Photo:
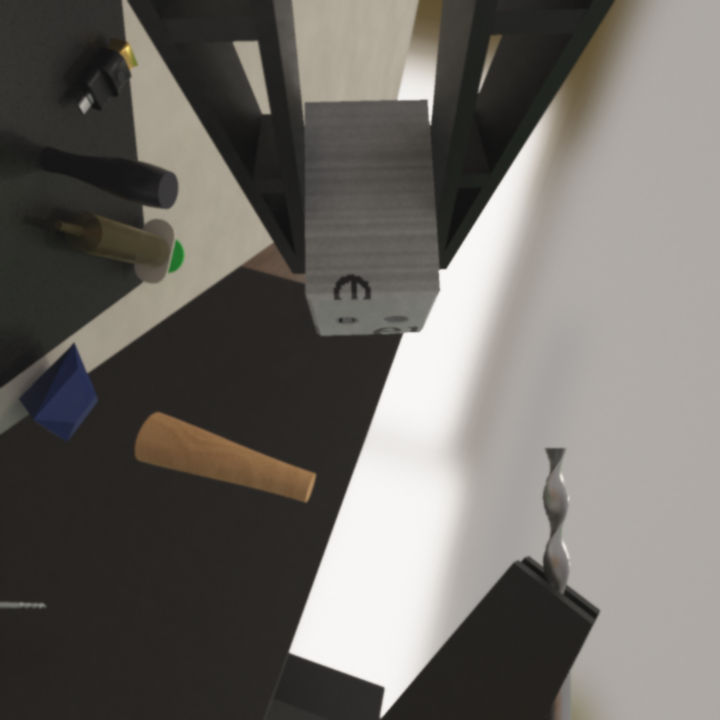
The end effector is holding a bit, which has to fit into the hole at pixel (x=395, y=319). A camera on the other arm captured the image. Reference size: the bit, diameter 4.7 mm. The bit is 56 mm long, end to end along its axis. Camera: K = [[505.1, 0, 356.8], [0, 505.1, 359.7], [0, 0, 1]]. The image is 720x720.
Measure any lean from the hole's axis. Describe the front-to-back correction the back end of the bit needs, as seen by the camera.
Leaning away from the camera

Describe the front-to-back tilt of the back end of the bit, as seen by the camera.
Leaning toward the camera

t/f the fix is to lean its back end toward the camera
false

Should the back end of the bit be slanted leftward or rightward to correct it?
It should be slanted rightward.

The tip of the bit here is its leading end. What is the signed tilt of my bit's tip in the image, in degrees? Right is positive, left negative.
5.9°

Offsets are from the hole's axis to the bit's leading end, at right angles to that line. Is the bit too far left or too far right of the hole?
right

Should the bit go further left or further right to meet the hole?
left

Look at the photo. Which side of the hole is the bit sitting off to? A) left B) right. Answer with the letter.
B
